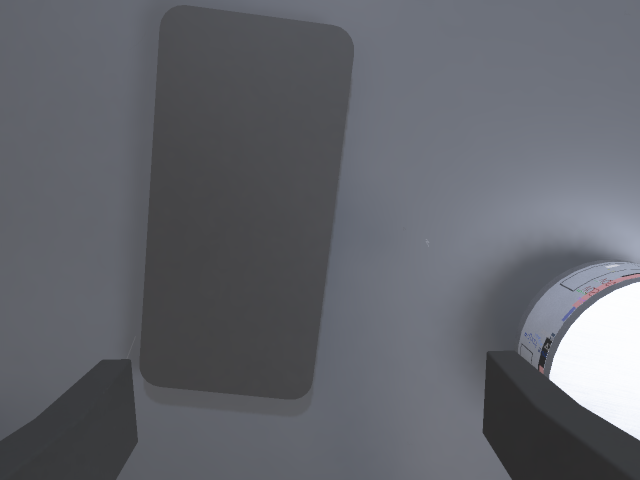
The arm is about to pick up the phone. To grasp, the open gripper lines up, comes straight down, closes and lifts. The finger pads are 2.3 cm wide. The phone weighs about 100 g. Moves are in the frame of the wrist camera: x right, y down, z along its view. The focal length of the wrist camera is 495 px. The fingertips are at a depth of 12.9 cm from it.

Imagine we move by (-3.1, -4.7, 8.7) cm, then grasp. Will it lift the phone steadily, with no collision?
Yes.
